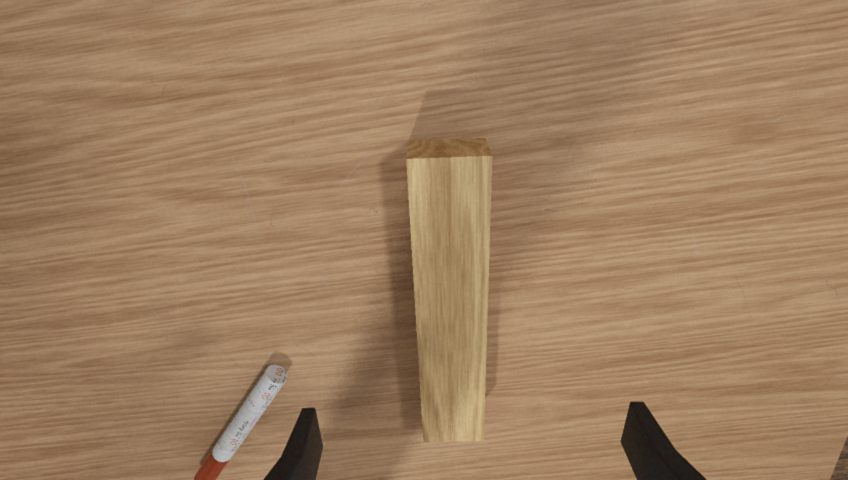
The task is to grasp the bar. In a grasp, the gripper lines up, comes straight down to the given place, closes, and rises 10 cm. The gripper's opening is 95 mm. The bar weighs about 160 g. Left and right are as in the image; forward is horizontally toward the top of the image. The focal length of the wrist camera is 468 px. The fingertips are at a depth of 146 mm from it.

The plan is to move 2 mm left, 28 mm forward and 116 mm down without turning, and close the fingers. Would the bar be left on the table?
Yes
